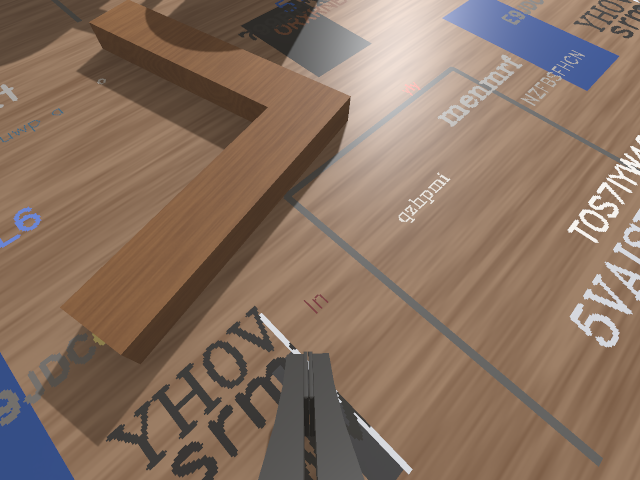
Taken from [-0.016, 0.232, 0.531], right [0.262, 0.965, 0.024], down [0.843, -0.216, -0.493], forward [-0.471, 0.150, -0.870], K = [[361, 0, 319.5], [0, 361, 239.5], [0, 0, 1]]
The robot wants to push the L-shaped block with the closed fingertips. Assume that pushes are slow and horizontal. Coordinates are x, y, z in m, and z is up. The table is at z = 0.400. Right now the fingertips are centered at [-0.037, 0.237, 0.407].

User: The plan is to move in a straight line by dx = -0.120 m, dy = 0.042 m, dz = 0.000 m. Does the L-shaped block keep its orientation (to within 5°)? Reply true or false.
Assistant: false
